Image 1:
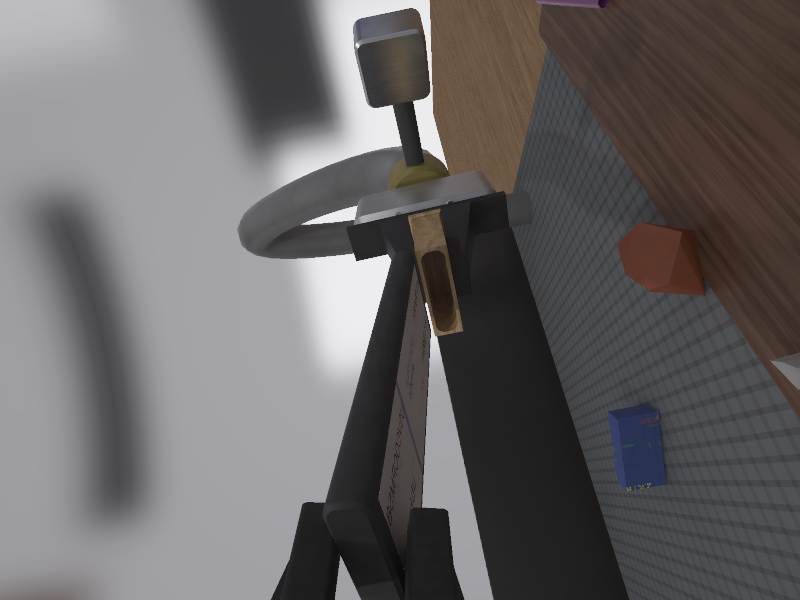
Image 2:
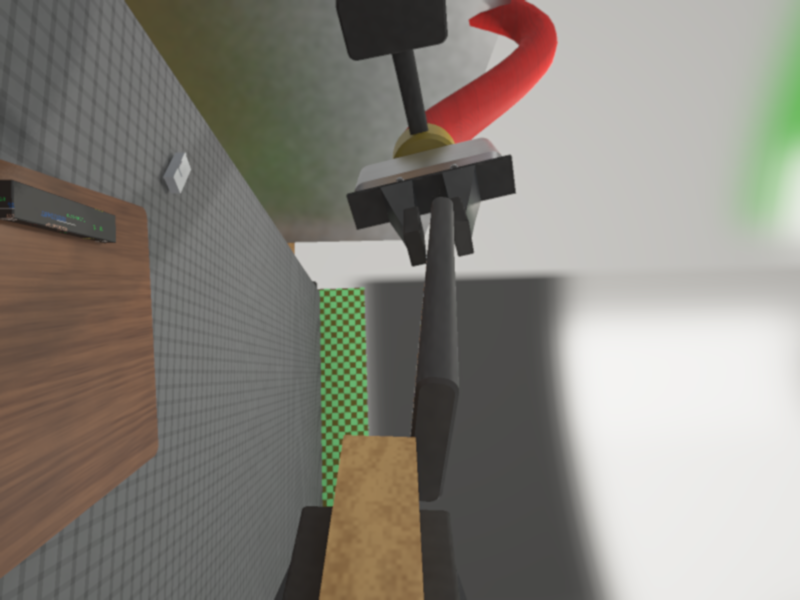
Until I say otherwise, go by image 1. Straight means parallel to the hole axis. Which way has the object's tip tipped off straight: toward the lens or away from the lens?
Away from the lens, by 4°.

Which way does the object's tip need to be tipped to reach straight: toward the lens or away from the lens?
Toward the lens, by 4°.

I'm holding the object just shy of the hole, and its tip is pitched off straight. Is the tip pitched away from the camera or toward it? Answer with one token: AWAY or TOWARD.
AWAY

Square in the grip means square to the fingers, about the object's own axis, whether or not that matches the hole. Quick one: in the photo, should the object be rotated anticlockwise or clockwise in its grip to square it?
It should be rotated clockwise in its grip.

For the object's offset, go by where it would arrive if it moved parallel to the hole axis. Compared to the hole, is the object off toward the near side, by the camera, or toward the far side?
Toward the near side, 8 mm.

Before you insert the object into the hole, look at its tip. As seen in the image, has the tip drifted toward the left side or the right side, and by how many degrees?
The right side, 6 degrees

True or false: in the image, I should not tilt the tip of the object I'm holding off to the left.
False

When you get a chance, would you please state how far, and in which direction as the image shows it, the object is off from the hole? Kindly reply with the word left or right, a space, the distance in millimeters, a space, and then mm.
left 13 mm

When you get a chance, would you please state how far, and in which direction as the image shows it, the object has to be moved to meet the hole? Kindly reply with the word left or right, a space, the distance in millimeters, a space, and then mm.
right 13 mm
